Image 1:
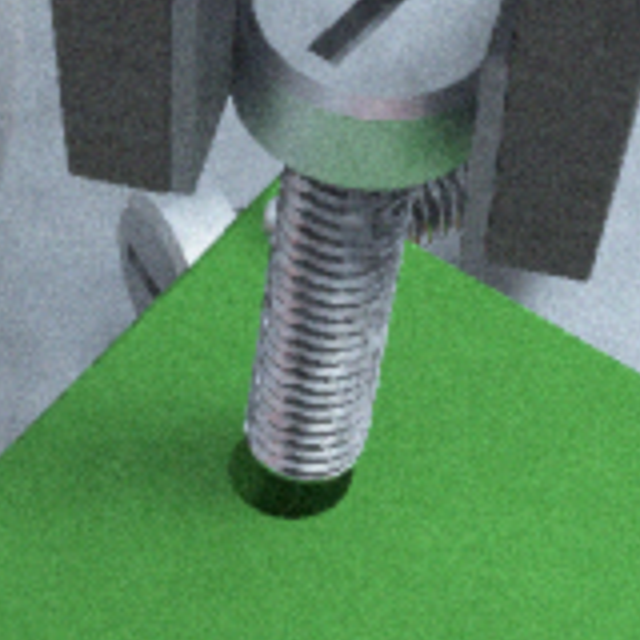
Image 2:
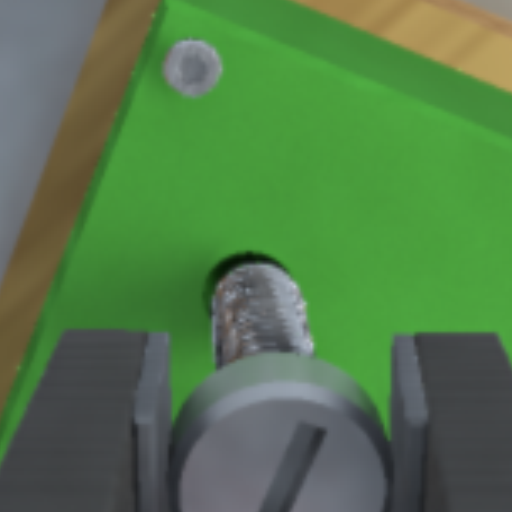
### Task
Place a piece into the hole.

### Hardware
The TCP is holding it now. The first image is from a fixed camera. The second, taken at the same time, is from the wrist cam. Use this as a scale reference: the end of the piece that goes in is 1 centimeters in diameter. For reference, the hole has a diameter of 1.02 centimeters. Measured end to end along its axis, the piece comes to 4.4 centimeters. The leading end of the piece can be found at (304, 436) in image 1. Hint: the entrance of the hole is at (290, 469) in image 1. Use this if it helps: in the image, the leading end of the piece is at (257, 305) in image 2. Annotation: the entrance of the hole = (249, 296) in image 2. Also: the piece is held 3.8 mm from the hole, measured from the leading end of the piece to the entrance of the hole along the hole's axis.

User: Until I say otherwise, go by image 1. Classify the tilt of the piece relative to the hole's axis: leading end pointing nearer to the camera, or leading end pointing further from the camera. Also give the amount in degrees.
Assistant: 0°
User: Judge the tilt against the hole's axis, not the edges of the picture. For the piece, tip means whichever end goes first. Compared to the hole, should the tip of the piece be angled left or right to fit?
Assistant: Right.
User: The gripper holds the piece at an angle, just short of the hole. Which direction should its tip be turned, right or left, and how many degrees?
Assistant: Right, 4 degrees
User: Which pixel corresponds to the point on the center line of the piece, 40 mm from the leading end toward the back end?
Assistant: (369, 52)
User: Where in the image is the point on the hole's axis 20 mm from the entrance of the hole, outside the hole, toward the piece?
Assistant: (302, 294)
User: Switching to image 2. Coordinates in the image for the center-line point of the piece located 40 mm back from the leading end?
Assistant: (279, 470)
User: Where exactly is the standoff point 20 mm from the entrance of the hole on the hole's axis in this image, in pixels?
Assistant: (245, 367)
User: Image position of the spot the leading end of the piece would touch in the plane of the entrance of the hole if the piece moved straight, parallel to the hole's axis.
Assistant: (257, 292)
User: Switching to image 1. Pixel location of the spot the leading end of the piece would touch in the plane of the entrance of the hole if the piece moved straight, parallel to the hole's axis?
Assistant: (302, 468)
